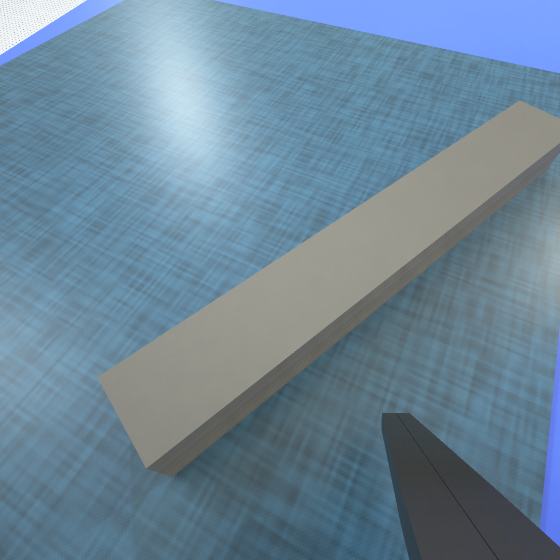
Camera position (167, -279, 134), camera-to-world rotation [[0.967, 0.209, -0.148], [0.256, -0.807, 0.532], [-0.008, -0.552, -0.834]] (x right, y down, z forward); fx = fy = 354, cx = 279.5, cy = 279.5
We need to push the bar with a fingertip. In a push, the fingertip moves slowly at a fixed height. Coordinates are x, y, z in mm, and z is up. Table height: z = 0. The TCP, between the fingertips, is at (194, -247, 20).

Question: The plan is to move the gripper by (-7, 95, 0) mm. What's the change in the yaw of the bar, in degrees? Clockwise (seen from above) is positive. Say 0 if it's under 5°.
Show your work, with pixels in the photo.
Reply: The push goes from (394, 419) to (396, 200).
In the photo, it goes mostly up.
The center of mass is at (387, 243). Projected to the push's height, it's at (391, 233).
The push's line passes through the center of mass.
Pushing up, through the center of mass, slides it with almost no turn.
Answer: 0

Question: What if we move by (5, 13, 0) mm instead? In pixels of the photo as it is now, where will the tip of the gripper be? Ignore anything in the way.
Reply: (412, 383)

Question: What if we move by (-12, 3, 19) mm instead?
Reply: (367, 381)
